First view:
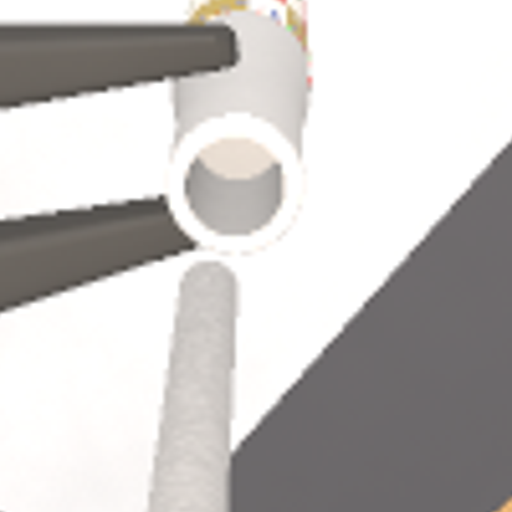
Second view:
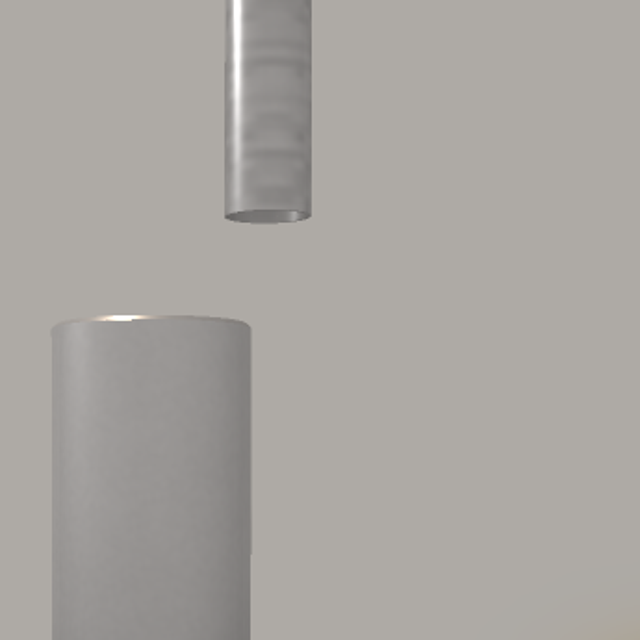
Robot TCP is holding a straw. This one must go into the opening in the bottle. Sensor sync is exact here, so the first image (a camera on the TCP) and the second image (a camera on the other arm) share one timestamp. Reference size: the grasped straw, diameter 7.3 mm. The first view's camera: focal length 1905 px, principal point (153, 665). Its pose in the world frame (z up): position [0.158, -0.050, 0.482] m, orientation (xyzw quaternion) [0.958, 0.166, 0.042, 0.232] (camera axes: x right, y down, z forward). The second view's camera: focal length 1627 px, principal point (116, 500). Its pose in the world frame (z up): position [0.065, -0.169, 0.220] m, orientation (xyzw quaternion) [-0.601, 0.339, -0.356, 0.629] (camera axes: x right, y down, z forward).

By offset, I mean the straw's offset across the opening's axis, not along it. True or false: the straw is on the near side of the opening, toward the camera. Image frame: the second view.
True
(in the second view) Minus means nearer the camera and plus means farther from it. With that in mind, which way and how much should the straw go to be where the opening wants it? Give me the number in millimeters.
+4.3 mm
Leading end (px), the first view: (208, 288)
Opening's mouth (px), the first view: (234, 187)
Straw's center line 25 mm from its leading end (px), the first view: (202, 353)
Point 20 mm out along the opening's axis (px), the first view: (232, 229)
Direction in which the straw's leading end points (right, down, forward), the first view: [0.05, -0.47, 0.88]
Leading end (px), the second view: (268, 216)
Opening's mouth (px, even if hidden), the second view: (151, 324)
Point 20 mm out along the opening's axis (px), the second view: (151, 95)
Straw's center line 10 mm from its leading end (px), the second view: (268, 97)
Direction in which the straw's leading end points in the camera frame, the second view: [0.00, 1.00, 0.01]
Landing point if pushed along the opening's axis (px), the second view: (267, 319)
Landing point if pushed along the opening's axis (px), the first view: (210, 269)
